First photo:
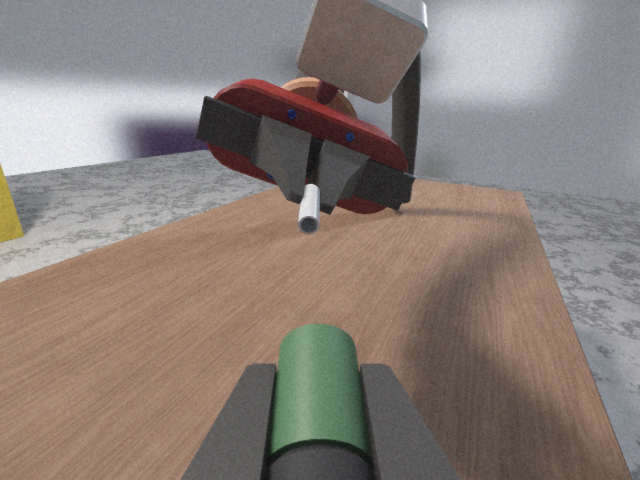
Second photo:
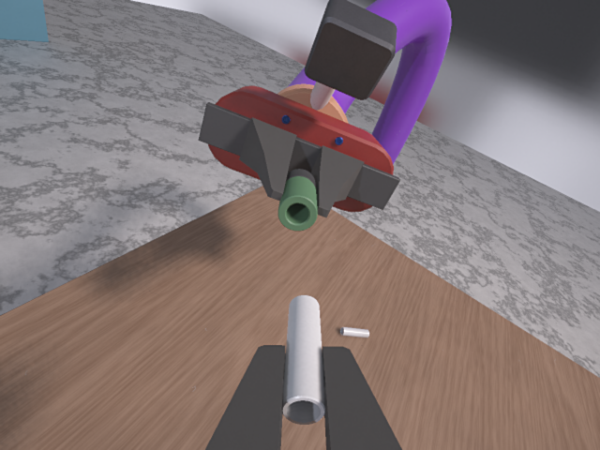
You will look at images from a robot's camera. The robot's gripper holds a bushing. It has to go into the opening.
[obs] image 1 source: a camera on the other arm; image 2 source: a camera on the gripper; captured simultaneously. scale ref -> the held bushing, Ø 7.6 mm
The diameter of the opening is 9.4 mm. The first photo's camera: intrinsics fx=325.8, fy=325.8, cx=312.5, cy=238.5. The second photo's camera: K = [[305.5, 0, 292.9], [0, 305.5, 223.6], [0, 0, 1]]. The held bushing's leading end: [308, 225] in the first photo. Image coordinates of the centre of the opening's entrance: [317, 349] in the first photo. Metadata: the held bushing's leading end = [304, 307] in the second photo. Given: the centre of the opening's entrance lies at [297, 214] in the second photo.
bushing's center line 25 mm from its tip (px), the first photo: [310, 194]
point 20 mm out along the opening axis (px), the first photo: [316, 290]
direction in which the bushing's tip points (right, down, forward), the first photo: [-0.02, 0.56, -0.83]
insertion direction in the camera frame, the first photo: [0.00, 0.51, -0.86]
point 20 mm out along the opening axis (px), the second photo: [296, 239]
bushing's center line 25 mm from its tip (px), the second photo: [303, 401]
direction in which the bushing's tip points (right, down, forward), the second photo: [0.04, -0.42, 0.91]
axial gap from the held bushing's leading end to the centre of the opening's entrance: 54 mm
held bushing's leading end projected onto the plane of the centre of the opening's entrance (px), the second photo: [304, 212]
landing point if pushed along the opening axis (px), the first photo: [306, 344]
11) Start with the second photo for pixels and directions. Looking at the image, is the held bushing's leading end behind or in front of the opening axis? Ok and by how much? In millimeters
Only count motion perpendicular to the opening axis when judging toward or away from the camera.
in front, 1 mm
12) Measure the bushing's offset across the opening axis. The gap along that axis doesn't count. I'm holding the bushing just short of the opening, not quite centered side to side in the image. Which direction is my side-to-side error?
Rightward.
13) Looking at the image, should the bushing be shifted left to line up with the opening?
Yes
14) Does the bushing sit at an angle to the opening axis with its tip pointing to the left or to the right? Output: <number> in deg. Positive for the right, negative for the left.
0
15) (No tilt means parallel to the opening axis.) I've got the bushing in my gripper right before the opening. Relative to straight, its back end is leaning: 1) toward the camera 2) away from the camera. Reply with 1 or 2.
1
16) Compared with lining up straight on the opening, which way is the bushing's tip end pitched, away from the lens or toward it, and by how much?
Away from the lens, 3°
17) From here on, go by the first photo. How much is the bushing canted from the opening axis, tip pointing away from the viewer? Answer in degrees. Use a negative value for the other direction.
3
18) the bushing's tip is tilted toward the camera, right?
no
